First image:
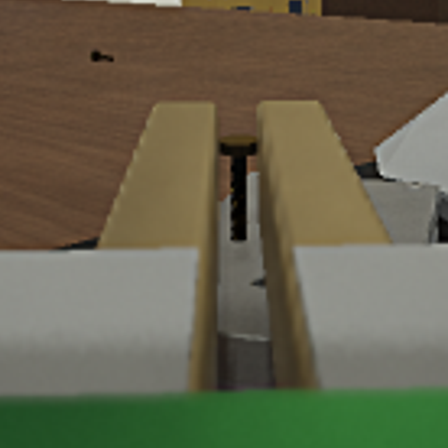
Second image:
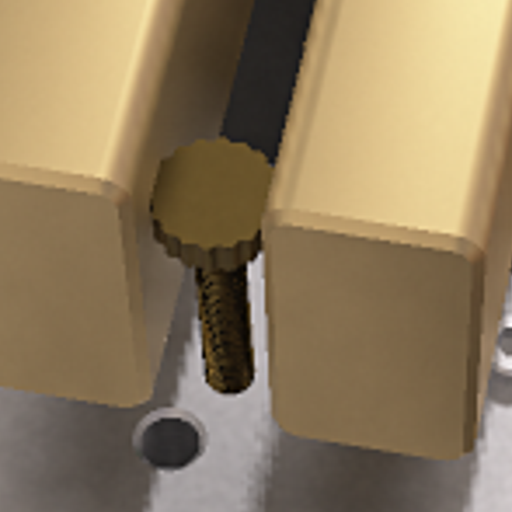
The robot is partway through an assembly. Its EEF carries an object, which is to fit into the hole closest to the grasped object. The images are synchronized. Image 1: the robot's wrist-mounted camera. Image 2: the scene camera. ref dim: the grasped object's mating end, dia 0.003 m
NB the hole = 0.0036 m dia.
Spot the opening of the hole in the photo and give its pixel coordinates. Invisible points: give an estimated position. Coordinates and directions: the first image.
(261, 281)
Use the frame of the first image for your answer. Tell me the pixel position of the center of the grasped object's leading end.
(239, 239)
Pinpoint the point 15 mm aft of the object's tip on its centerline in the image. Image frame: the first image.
(238, 157)
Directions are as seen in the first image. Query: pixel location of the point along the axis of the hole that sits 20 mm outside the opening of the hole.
(260, 174)
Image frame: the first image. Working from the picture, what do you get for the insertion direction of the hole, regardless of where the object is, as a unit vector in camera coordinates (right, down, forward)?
[0.01, 0.98, 0.20]
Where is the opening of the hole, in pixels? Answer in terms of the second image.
(170, 439)
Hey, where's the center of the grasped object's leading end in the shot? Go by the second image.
(230, 375)
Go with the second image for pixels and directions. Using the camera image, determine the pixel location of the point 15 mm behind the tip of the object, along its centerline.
(217, 228)
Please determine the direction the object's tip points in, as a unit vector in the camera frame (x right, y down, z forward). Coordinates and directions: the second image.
[0.00, 0.47, 0.88]
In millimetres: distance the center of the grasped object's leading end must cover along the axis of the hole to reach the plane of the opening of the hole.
8 mm
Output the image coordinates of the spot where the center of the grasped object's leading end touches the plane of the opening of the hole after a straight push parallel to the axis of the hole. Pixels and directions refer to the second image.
(234, 446)
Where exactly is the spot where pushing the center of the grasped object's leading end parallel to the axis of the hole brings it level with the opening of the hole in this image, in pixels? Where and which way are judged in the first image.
(239, 282)
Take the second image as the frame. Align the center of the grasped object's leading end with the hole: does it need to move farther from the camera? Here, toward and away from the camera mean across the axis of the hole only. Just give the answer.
Yes
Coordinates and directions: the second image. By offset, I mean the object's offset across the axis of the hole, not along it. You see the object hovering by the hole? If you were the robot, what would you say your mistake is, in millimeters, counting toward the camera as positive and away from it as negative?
+1 mm
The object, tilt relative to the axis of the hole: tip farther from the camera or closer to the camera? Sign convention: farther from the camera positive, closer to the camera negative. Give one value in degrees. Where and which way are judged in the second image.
0
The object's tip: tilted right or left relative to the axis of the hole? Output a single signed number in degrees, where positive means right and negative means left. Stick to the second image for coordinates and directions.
+1
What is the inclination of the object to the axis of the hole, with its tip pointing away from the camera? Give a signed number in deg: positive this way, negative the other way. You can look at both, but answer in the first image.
0
